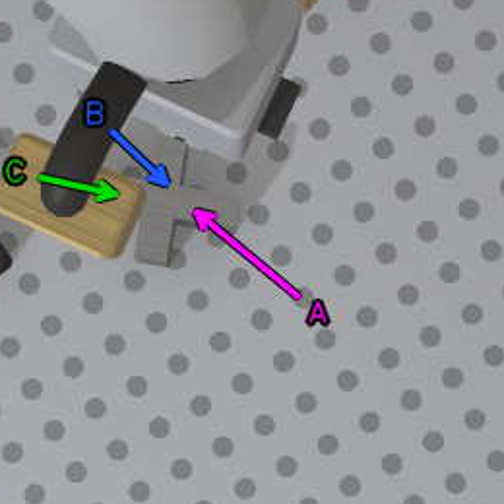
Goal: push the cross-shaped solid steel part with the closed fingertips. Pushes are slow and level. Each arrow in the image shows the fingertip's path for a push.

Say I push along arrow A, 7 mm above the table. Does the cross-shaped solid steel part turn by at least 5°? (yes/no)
yes

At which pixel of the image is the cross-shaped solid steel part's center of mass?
(161, 203)

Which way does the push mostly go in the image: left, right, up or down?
left

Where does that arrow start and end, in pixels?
From (297, 296) to (196, 212)
